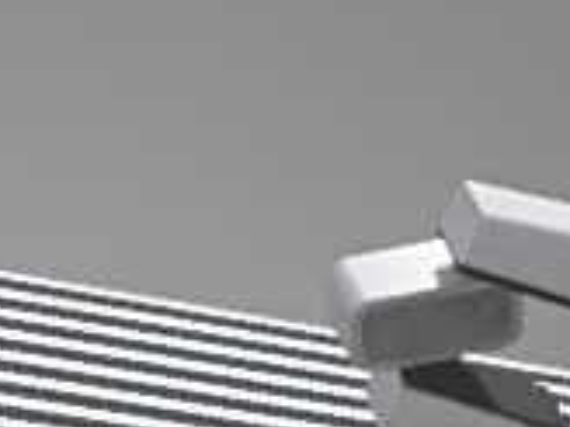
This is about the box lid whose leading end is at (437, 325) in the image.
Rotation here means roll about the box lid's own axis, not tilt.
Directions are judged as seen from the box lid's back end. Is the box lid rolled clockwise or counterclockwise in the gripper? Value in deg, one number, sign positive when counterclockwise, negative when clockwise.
-27
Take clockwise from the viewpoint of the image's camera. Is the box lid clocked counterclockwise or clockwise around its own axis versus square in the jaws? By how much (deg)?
27 degrees counterclockwise
